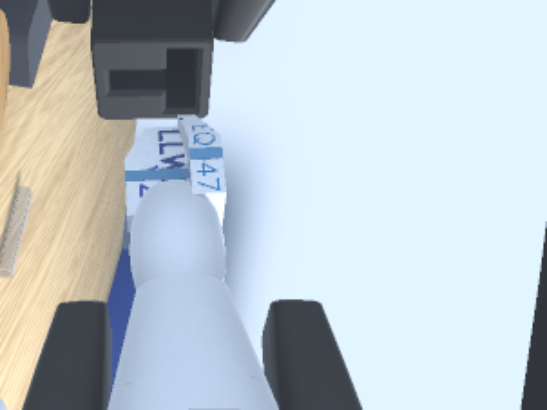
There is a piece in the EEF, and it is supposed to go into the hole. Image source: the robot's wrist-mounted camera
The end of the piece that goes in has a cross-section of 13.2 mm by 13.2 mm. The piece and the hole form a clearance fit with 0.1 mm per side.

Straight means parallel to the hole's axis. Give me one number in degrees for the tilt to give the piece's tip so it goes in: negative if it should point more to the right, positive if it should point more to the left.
-3°
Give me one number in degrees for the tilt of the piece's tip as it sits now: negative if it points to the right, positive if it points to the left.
+3°
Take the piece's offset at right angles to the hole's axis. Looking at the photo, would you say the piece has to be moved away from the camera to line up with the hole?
Yes
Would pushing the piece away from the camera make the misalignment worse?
No
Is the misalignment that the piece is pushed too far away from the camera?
No
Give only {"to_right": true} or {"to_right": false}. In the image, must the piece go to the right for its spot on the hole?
{"to_right": false}
